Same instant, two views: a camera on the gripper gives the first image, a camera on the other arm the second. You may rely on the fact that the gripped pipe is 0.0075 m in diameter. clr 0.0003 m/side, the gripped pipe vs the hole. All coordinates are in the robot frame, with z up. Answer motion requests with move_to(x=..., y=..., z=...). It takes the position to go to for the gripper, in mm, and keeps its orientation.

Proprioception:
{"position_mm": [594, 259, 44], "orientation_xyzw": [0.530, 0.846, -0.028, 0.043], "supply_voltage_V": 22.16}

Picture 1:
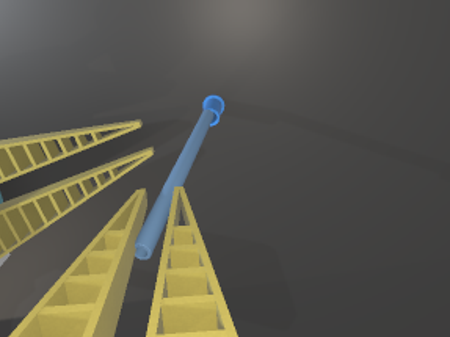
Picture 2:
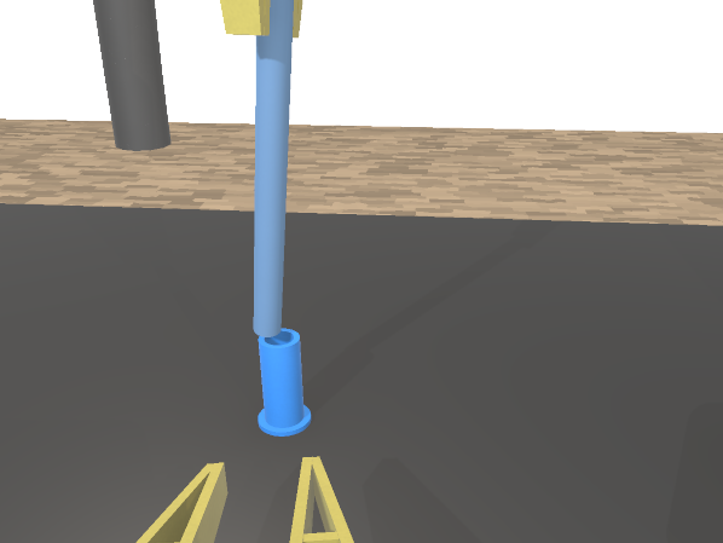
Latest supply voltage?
22.16 V
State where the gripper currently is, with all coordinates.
[594, 259, 44]
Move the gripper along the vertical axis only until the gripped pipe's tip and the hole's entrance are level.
move_to(x=594, y=259, z=41)
